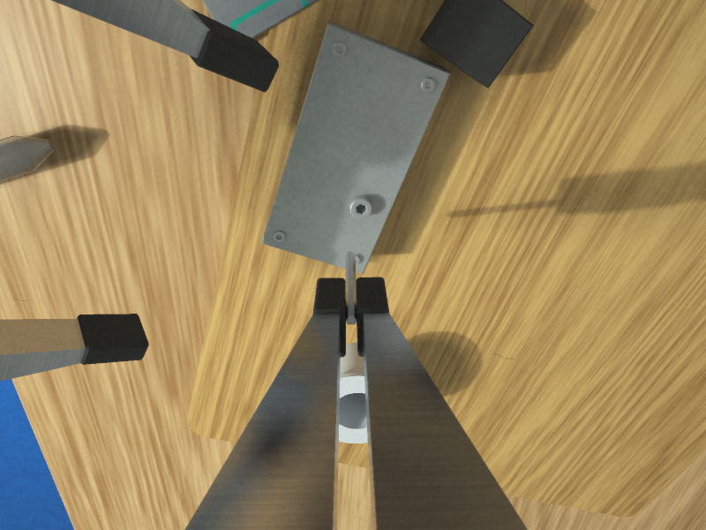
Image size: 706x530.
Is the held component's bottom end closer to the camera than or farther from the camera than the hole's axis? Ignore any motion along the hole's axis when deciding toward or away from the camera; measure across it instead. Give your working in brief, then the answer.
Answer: Tip at [350, 254], hole at [361, 209]
Gap along the axis ≈ 8.6 mm
Pushed straight in, it lands at [350, 243]
Its miss has a component of 32.8 px farther from the camera
Scale that way ≈ 2.59 px/mm
Offset = 32.8 / 2.59 = 12.7 mm
=> farther
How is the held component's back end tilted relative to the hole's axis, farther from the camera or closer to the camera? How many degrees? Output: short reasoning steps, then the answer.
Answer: Tip at [350, 254]
30 mm back along its center line: [351, 297]
If it were straight, that would be at [352, 304]
The difference has a component of 6.8 px closer to the camera
At about 2.91 px/mm, that's 6.8 / 2.91 = 2.3 mm
Its back end leans asin(2.3 / 30) = 4° that way, so its tip points farther from the camera
=> closer, 4°
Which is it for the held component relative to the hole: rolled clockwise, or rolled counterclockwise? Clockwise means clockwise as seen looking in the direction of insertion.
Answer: counterclockwise
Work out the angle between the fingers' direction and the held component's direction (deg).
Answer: 0°
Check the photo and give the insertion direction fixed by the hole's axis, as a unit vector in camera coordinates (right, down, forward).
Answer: [-0.02, -0.50, 0.87]
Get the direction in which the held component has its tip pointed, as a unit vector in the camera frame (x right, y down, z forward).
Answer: [-0.01, -0.43, 0.90]
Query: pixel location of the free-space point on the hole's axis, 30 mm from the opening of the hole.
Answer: [365, 250]
